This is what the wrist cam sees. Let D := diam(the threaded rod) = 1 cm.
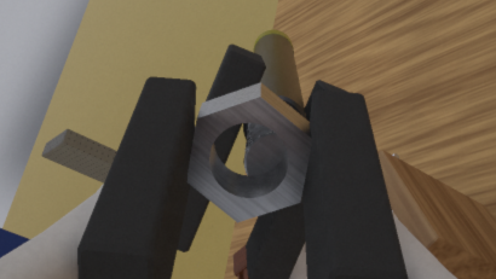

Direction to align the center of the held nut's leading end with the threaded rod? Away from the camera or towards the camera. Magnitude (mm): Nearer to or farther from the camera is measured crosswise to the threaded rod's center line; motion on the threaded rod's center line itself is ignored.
3.4 mm away
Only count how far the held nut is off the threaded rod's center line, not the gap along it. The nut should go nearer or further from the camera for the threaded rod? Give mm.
Further, 3.4 mm.
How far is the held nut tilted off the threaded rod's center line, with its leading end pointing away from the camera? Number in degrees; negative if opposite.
-2
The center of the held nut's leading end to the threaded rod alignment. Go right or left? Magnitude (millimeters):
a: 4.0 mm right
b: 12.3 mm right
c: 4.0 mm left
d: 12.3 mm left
a
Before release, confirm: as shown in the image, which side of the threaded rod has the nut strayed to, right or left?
Left
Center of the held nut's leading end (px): (250, 141)
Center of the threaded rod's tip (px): (276, 163)
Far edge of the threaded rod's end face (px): (274, 194)
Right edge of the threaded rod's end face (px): (308, 165)
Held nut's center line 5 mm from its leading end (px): (249, 152)
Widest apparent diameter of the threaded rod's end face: 64 px
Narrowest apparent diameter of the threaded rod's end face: 61 px
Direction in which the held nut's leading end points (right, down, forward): [0.07, -0.19, 0.98]
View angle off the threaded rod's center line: 18 deg
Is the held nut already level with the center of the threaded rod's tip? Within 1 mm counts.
Yes
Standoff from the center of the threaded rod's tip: 0.4 mm
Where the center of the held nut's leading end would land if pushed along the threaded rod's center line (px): (250, 140)
